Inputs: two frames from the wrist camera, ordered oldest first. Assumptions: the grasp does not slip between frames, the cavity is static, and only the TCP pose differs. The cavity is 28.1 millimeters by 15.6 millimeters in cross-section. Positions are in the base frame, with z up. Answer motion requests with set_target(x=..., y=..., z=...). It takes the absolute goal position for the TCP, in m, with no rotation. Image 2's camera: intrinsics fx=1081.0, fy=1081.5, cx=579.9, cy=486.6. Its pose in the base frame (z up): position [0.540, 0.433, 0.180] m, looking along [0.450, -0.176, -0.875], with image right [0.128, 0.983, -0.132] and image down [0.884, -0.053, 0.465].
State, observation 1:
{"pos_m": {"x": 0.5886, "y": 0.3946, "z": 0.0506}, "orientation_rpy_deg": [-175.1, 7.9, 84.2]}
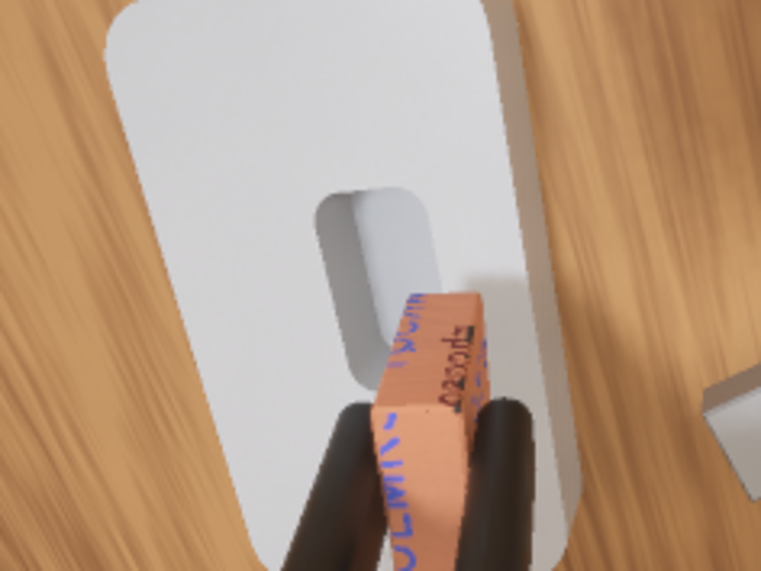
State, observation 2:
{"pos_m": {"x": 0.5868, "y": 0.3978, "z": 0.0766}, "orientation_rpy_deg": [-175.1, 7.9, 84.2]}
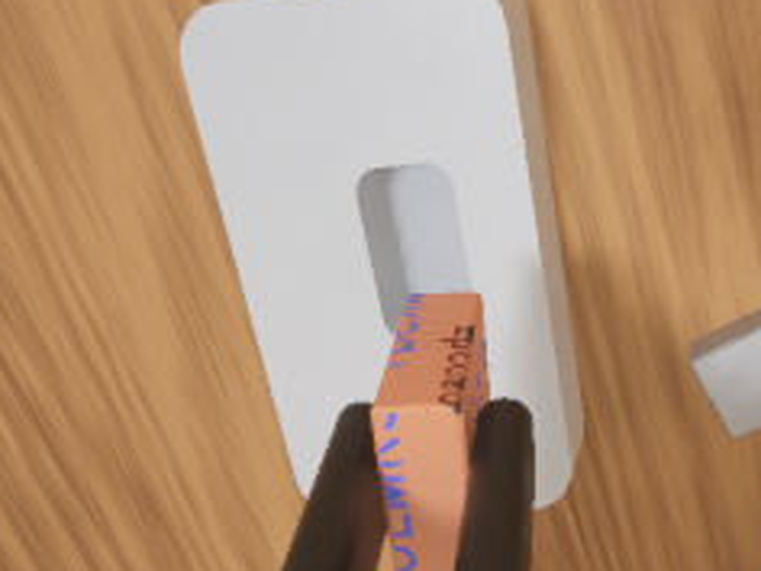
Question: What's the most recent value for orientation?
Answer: [-175.1, 7.9, 84.2]
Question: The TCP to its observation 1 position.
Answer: set_target(x=0.5886, y=0.3946, z=0.0506)
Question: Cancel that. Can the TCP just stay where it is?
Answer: set_target(x=0.5868, y=0.3978, z=0.0766)
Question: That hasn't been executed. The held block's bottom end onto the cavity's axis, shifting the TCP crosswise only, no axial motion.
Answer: set_target(x=0.5831, y=0.3821, z=0.0766)
